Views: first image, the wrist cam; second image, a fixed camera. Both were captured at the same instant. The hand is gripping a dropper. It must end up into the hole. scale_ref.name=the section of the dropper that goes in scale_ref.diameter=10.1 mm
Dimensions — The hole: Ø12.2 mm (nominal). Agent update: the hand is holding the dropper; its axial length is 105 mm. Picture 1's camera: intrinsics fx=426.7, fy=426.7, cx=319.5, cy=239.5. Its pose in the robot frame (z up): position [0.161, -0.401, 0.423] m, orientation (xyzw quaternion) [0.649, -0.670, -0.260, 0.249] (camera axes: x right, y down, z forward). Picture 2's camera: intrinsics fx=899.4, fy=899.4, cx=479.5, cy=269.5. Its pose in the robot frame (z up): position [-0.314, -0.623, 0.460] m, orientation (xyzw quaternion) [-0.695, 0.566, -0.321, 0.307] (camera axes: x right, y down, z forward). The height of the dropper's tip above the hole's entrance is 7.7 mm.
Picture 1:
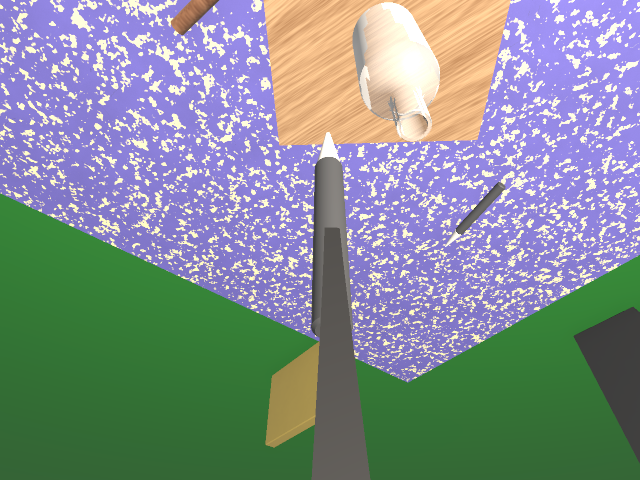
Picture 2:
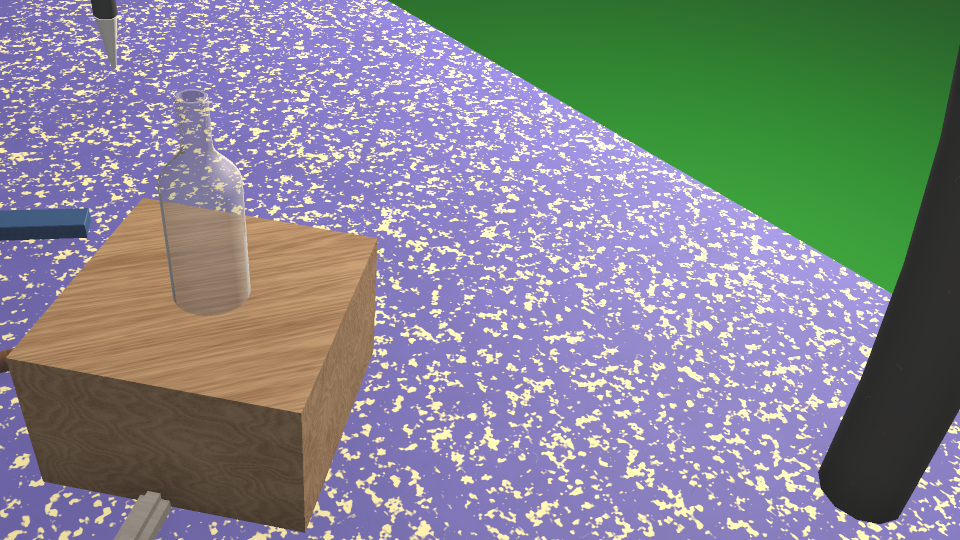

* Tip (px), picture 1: (327, 134)
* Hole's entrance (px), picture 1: (414, 126)
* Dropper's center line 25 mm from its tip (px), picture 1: (328, 164)
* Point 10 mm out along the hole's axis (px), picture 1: (418, 137)
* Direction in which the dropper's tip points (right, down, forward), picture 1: [0.00, -0.67, 0.74]
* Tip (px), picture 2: (114, 67)
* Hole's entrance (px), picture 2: (191, 96)
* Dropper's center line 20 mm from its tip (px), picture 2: (107, 29)
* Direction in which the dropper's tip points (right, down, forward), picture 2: [-0.10, 0.79, 0.61]
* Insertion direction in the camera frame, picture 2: [-0.10, 0.79, 0.61]
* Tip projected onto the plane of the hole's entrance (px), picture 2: (116, 82)
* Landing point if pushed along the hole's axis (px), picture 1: (327, 126)

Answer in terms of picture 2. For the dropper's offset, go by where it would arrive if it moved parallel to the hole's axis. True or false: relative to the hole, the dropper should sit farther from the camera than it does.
False

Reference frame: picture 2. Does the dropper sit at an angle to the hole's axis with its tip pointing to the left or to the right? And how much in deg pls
0 degrees

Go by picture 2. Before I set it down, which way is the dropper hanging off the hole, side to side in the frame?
Left
